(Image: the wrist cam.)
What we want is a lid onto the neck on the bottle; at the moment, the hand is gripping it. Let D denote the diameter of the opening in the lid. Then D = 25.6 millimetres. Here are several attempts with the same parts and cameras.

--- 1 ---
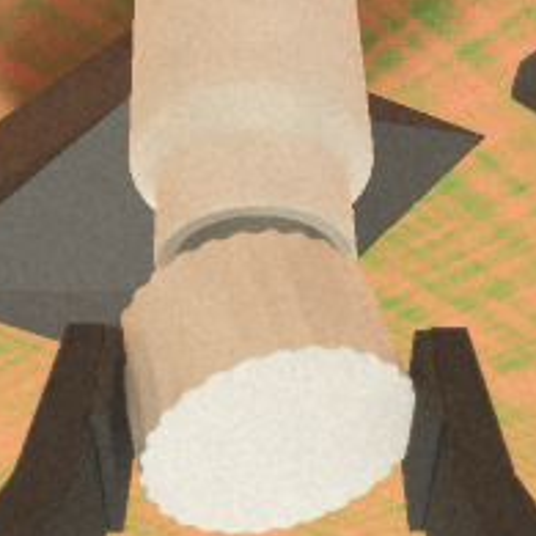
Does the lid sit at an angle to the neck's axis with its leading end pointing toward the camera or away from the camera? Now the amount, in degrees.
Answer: Away, 13°
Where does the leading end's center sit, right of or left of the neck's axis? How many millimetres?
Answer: Left, 1.5 mm
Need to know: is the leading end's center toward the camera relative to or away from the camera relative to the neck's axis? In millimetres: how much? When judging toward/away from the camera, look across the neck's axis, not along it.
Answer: Away, 1.6 mm
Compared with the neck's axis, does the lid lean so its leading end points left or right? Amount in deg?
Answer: Left, 11°
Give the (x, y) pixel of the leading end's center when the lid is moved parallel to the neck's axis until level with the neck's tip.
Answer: (245, 272)
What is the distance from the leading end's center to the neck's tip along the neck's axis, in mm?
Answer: 8.5 mm

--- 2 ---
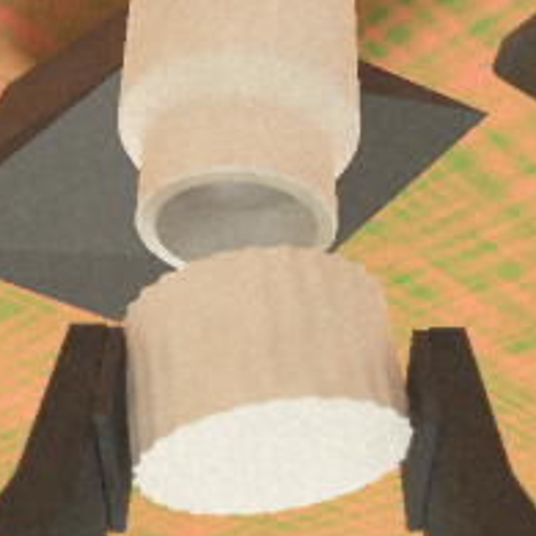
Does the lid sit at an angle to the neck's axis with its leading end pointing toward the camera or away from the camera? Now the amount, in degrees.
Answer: Away, 1°
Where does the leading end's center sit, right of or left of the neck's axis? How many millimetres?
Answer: Right, 2.5 mm
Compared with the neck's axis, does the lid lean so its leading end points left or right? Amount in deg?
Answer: Left, 8°
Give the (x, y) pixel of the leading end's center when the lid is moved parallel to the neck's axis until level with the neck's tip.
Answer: (256, 231)
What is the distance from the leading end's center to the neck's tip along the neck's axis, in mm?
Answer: 13.1 mm

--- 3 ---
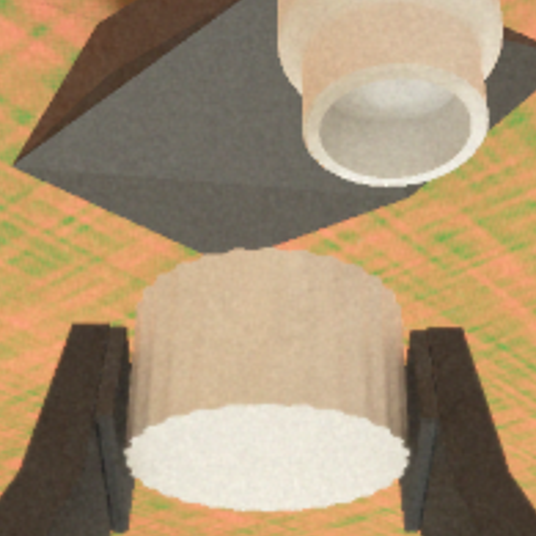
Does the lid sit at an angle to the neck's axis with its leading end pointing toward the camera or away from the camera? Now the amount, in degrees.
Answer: 0°
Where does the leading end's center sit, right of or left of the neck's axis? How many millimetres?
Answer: Left, 16.5 mm
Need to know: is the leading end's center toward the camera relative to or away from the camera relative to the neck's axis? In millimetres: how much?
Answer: Toward, 1.5 mm
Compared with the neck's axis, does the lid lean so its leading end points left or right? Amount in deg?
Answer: 0°
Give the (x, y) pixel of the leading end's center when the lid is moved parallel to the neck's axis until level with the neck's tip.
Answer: (272, 128)
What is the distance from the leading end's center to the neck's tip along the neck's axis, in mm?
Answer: 29.6 mm

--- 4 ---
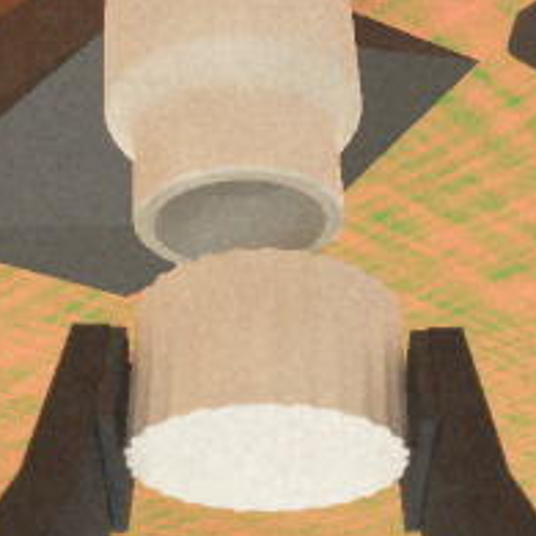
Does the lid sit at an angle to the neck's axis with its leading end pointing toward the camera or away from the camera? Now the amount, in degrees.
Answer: Away, 5°
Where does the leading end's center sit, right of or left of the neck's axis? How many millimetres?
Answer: Right, 2.9 mm
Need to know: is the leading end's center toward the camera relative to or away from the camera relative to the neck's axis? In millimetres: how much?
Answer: Away, 4.8 mm
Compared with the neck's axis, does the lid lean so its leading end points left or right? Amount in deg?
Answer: Right, 4°
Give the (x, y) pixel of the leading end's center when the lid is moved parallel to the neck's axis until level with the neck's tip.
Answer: (265, 244)
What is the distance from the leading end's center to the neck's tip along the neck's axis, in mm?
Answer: 10.4 mm

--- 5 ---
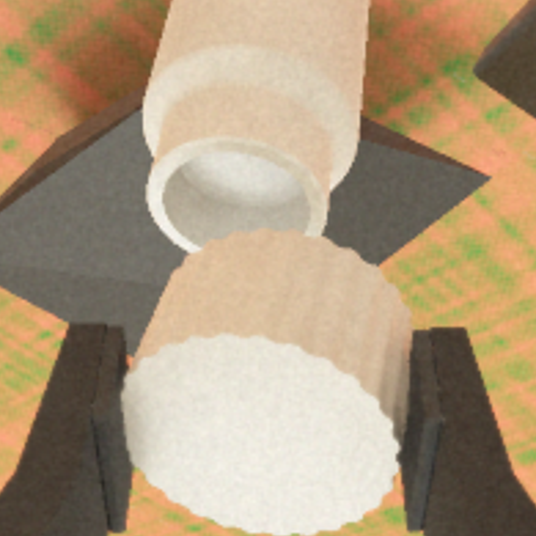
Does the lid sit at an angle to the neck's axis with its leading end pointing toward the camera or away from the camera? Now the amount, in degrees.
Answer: Away, 9°
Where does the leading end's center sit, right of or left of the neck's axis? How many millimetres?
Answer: Right, 9.0 mm
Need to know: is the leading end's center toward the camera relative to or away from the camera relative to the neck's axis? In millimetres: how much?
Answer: Toward, 3.7 mm
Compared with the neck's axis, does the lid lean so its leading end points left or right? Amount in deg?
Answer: Right, 7°
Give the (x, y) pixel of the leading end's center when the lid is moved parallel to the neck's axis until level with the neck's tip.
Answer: (304, 200)
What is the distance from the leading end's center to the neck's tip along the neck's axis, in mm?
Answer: 23.4 mm

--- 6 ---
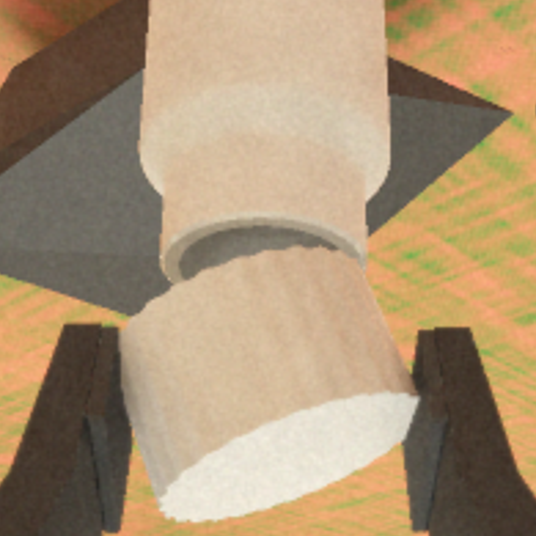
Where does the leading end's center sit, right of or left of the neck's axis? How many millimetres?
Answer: Left, 2.7 mm
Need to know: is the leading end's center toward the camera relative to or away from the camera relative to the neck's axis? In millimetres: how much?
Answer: Away, 0.6 mm
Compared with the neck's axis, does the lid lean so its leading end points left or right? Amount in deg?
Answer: Left, 21°
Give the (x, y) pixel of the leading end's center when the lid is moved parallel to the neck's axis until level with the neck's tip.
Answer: (241, 271)
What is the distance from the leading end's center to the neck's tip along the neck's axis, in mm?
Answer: 6.9 mm

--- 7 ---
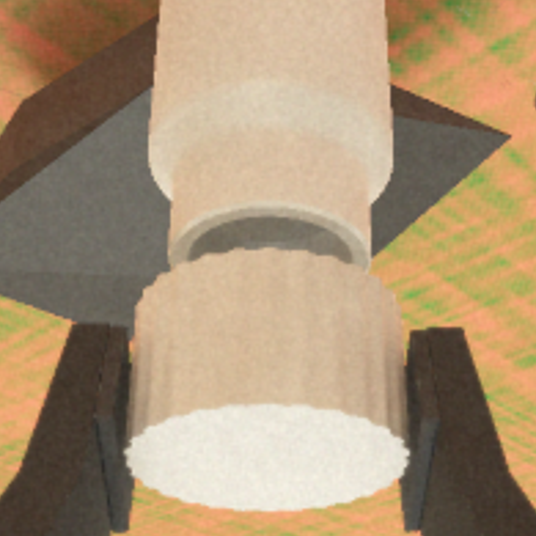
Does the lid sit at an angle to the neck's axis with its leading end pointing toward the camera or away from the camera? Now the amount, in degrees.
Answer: 0°
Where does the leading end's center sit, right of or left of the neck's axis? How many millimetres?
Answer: 0.0 mm
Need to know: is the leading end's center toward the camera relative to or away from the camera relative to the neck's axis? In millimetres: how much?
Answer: 0.0 mm
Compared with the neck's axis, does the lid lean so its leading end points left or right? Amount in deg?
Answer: 0°
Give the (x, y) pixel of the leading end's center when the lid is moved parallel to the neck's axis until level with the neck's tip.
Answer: (270, 264)
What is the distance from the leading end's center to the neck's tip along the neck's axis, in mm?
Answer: 8.0 mm

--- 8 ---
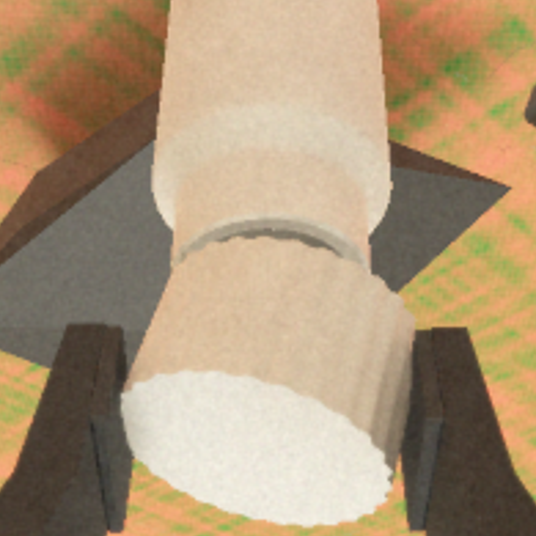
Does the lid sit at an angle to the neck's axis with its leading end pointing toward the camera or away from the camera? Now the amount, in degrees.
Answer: 0°
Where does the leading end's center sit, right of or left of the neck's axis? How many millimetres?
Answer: Right, 2.7 mm
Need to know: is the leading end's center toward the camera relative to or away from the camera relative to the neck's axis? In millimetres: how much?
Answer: Toward, 1.0 mm
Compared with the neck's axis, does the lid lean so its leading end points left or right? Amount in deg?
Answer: Right, 14°
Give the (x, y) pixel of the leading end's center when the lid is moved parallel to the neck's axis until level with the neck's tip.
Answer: (292, 278)
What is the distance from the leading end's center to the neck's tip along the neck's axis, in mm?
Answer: 7.4 mm
